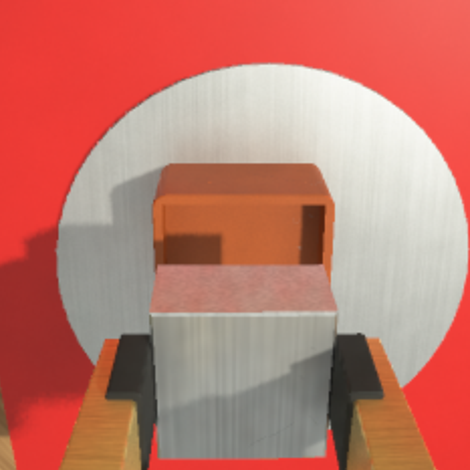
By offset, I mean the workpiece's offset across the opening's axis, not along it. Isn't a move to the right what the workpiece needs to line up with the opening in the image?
Yes
